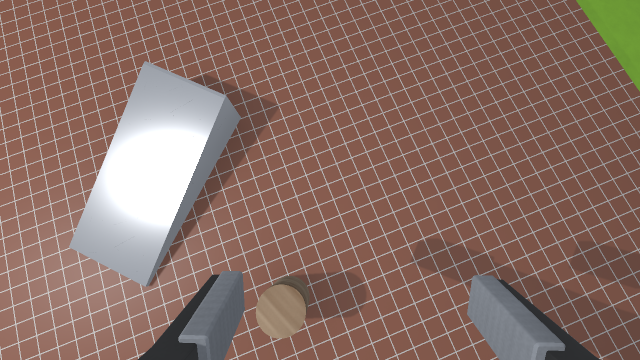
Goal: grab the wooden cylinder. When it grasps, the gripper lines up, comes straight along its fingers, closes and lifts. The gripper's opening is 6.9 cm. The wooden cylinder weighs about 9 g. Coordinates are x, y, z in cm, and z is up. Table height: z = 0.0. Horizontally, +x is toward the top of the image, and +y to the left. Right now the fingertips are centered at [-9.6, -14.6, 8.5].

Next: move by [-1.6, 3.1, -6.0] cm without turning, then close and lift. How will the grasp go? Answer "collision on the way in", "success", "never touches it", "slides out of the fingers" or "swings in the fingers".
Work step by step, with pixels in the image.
Open fingertips: [215, 302] and [350, 305]
Their height above the table: 2.4 cm
Way in: clear.
The fingers overlap it by 1.3 cm from their tips.
Width at the pads: 2.3 cm
Once gripped, the pads press on it head-on.
Weight: about 9 g
Center of mass: [285, 303]
The pads can hold that.
Answer: success
